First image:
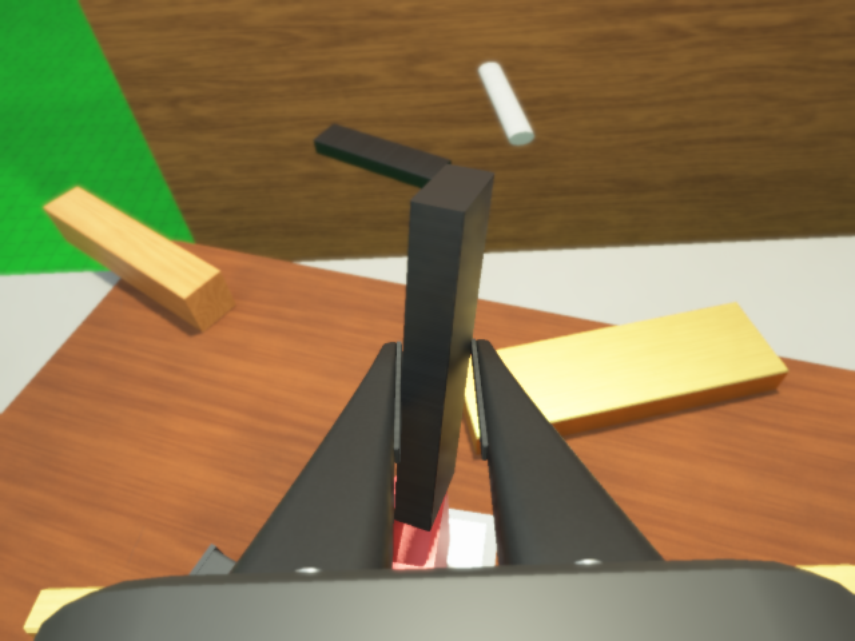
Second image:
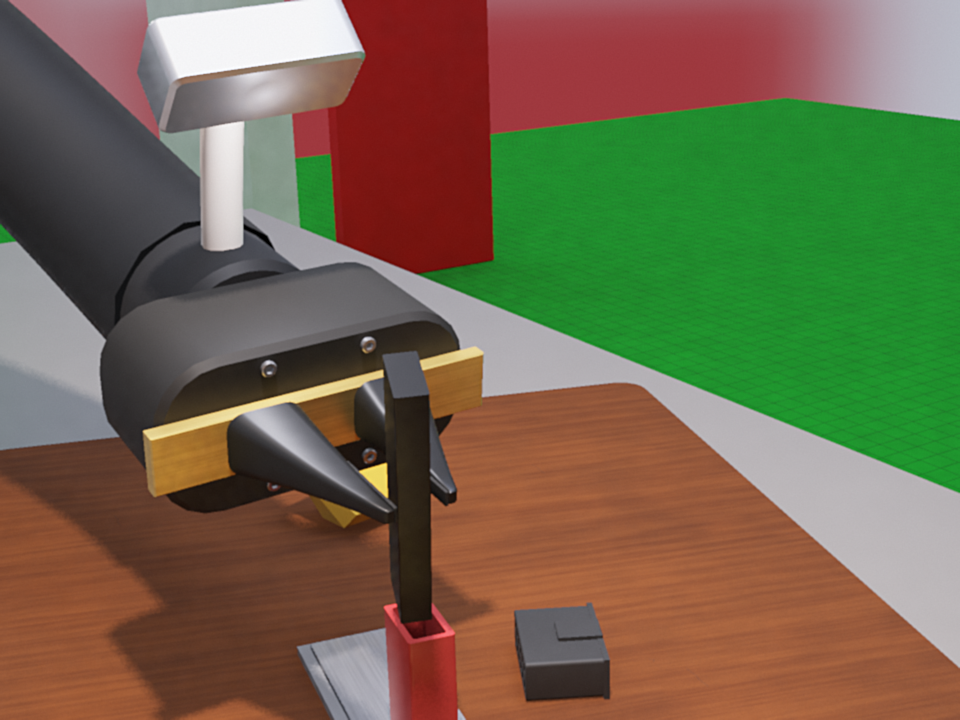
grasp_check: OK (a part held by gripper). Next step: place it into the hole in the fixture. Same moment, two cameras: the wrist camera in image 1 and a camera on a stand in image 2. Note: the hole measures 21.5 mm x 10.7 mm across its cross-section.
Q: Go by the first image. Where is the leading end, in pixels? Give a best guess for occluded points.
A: (425, 494)
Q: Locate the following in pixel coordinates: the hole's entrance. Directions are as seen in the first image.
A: (412, 522)
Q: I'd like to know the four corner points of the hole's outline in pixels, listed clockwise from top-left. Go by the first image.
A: (401, 482), (439, 487), (425, 567), (384, 560)
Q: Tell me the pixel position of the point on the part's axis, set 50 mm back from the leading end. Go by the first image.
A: (440, 335)
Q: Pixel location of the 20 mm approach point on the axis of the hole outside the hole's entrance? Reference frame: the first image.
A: (406, 491)
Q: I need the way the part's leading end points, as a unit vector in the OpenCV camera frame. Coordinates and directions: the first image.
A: [-0.06, 0.82, 0.56]
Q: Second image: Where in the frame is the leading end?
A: (411, 597)
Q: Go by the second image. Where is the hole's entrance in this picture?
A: (418, 620)
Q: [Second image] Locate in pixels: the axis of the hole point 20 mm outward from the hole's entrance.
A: (415, 560)
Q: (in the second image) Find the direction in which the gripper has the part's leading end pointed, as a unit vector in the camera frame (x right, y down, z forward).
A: [-0.01, 0.82, 0.57]
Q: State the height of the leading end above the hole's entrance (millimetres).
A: 10 mm
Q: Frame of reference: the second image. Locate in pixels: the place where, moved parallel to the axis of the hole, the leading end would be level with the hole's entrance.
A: (412, 628)
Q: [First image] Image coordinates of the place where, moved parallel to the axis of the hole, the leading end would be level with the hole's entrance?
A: (427, 510)
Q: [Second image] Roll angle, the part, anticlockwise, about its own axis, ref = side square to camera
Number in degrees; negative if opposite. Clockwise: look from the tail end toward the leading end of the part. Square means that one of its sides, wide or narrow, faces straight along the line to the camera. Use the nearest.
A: 8.5
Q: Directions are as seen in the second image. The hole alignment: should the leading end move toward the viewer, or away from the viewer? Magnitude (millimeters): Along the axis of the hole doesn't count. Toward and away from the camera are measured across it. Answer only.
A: away, 5 mm
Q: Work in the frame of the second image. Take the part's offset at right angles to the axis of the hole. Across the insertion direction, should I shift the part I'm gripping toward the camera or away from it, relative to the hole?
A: I should shift it away from the camera.
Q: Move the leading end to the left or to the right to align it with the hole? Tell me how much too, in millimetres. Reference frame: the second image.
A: right, 2 mm
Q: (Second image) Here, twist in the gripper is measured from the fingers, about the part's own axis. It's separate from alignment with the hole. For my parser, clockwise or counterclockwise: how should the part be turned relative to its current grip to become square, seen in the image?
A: counterclockwise
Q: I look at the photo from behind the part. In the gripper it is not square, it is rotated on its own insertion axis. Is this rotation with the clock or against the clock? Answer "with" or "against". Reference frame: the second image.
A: with
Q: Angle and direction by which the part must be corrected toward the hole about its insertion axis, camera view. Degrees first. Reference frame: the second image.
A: 9.3° counterclockwise
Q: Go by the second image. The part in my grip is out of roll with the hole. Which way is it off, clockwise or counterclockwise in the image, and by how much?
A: Clockwise, by 9.3°.
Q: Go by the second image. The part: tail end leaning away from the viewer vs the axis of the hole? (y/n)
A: no
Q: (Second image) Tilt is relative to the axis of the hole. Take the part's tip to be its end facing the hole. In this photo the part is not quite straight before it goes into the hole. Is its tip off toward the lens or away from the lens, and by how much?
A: Away from the lens, 17.1°
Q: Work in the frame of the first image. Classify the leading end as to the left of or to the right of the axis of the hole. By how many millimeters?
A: right, 5 mm
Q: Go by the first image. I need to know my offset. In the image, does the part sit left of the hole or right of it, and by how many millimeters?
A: Right of it, 5 mm
